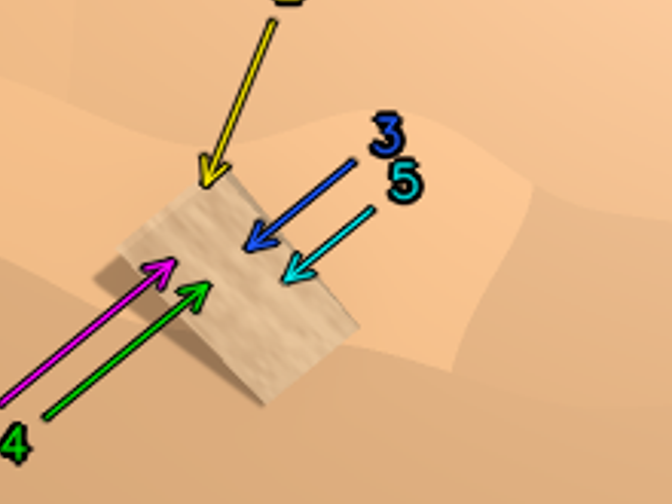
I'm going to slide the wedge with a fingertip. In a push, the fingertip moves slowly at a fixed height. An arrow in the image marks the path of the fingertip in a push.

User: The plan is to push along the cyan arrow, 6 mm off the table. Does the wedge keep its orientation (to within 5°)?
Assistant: No
